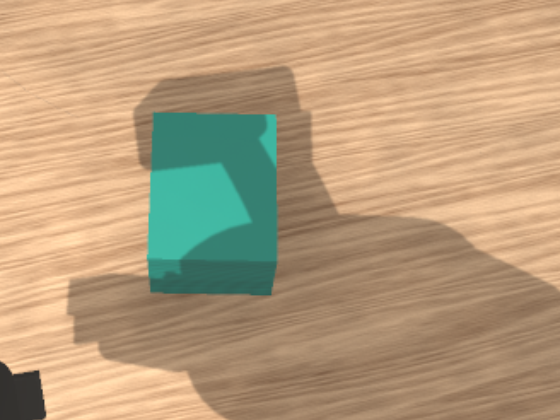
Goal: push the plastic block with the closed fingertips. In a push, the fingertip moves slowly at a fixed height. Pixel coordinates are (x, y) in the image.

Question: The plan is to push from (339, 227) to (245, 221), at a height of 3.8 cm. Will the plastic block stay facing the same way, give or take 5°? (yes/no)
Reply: no

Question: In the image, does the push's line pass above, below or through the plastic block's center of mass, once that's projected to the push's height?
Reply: Below it

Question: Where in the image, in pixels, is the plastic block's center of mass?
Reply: (212, 204)

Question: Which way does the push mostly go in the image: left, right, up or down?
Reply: left
